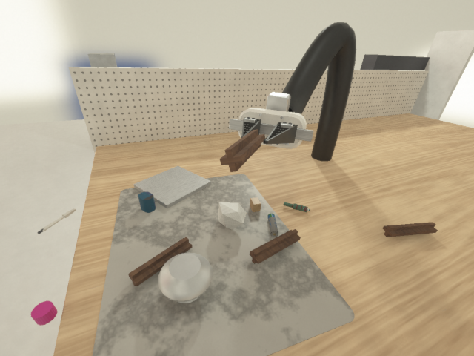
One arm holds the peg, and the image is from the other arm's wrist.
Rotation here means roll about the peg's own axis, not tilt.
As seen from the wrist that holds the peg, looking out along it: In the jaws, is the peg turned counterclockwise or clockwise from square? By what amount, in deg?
19 deg clockwise
